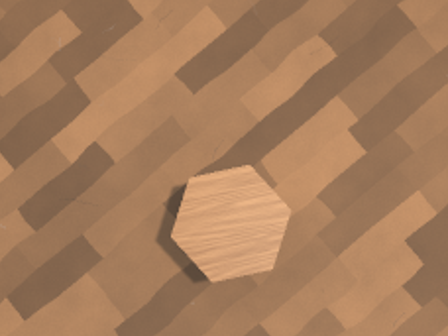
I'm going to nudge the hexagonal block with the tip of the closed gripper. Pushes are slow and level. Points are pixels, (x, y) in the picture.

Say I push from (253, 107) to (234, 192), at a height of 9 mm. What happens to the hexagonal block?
It slides along with almost no turn.
